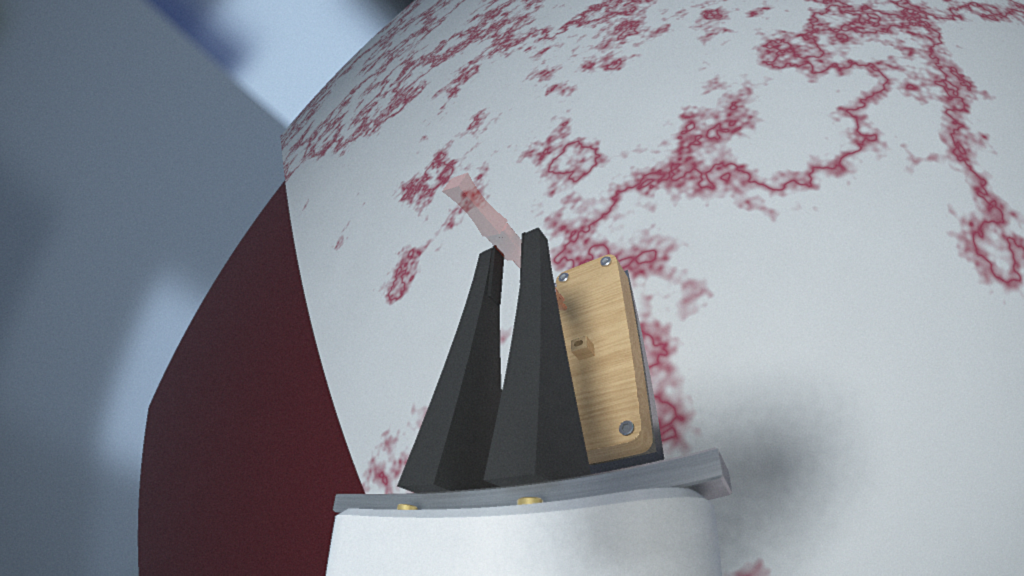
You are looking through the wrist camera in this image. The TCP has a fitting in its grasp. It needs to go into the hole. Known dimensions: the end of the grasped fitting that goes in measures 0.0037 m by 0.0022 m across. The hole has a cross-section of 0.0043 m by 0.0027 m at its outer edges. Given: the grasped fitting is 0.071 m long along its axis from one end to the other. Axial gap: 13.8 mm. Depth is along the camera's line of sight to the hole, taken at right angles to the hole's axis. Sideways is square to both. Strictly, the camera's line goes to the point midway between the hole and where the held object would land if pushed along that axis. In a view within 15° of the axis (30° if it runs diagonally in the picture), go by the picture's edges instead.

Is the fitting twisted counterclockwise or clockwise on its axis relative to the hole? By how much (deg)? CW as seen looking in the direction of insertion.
Unclear from this view: somewhere between 37° clockwise and 2° clockwise. I'd look again from closer, or from another side.

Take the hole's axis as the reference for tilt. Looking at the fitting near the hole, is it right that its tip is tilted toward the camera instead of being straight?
Yes

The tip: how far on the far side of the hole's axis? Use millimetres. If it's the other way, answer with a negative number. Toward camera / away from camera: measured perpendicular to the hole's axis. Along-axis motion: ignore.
7.9

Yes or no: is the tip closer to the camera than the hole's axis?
No

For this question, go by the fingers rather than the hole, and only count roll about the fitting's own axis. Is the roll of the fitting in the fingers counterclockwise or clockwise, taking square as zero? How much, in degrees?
Can't tell exactly from this view: probably between 54° clockwise and 18° clockwise. A closer look or another angle would help.

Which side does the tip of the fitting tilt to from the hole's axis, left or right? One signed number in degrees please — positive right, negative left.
0

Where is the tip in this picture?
(563, 308)

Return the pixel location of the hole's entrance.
(578, 343)

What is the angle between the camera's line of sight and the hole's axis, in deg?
41

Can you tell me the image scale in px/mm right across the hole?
2.4

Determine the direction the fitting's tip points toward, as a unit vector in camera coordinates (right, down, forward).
[0.55, 0.61, 0.57]

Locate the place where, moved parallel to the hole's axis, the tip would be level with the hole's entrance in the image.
(577, 325)

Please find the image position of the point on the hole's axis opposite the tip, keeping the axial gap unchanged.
(563, 326)
